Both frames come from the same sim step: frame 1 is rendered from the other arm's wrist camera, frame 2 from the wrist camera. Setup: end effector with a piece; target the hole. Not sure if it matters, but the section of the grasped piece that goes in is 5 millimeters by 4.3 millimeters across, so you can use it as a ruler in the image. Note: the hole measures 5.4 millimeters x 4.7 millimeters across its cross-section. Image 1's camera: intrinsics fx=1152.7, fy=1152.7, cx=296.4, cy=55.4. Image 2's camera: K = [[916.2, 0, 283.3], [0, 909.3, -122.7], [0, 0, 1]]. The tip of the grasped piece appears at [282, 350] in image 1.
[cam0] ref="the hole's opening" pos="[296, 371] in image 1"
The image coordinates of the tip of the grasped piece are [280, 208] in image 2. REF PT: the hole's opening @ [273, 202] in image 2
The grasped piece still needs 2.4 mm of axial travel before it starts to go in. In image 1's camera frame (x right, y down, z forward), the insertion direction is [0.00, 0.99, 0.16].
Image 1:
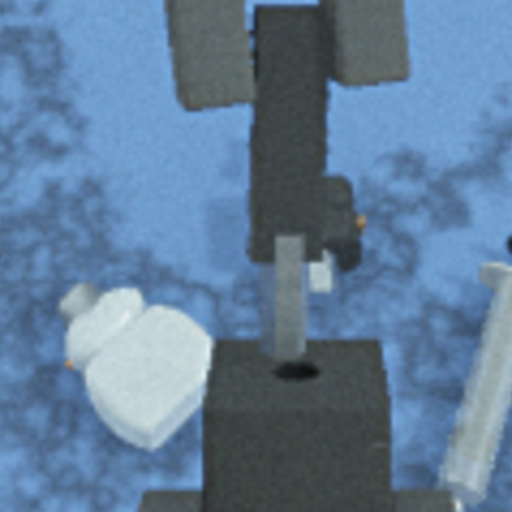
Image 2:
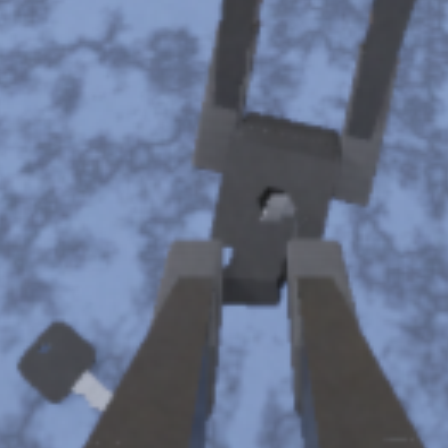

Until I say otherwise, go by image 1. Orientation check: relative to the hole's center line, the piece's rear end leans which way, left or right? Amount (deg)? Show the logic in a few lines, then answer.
Tip at [282, 350]
30 mm back along its center line: [289, 70]
If it were straight, that would be at [282, 70]
The difference has a component of 7.6 px right
At about 9.88 px/mm, that's 7.6 / 9.88 = 0.8 mm
Its rear end leans asin(0.8 / 30) = 2° that way, so its tip points left
Answer: 2° right
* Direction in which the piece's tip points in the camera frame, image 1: [-0.03, 0.99, 0.16]
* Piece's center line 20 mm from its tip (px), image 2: [265, 248]
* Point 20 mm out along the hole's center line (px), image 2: [260, 243]
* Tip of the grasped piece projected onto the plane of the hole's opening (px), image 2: [281, 203]
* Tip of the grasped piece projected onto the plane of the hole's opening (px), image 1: [282, 371]
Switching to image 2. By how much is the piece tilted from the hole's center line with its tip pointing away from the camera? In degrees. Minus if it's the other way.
0
